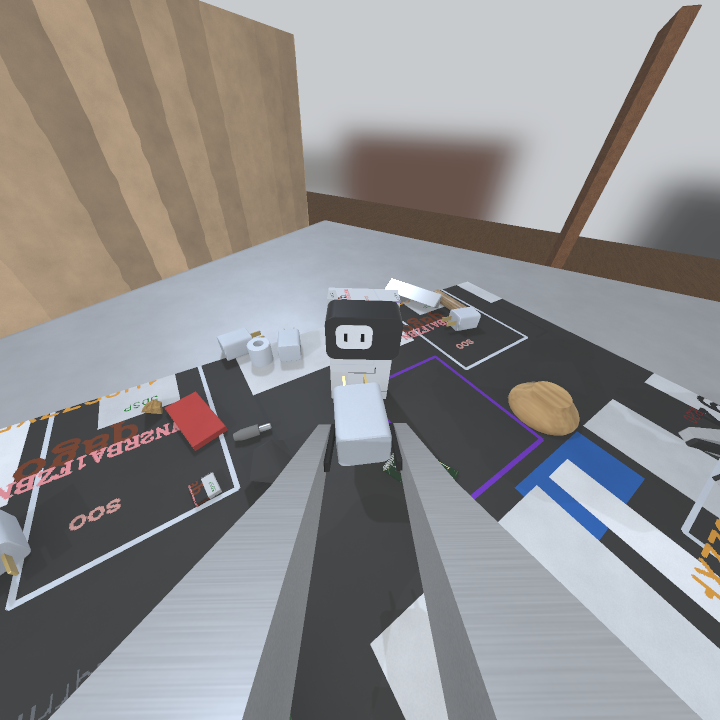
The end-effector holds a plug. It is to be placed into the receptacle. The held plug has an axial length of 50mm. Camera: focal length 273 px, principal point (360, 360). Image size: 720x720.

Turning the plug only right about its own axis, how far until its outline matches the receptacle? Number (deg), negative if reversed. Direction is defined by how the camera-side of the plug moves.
+3
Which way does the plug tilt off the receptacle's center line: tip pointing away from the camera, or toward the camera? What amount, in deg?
0 degrees
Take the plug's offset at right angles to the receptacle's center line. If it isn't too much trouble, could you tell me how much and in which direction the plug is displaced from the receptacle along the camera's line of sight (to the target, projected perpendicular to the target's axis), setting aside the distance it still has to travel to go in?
4.3 mm toward the camera
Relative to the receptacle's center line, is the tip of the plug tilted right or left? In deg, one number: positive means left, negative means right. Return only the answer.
+6
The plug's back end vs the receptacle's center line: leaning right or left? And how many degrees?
6 degrees right
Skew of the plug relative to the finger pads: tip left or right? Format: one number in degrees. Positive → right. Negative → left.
-6
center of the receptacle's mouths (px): (354, 337)
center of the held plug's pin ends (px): (354, 378)
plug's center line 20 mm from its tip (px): (357, 403)
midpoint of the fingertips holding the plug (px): (362, 427)
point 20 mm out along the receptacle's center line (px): (353, 355)
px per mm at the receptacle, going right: 1.3
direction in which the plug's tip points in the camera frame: [-0.12, -0.66, 0.74]
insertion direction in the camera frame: [-0.01, -0.66, 0.75]
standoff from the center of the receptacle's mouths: 47.4 mm
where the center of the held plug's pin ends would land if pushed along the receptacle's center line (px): (354, 333)
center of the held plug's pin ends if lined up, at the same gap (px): (353, 383)
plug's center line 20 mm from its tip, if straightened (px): (353, 403)
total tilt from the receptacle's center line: 6 degrees
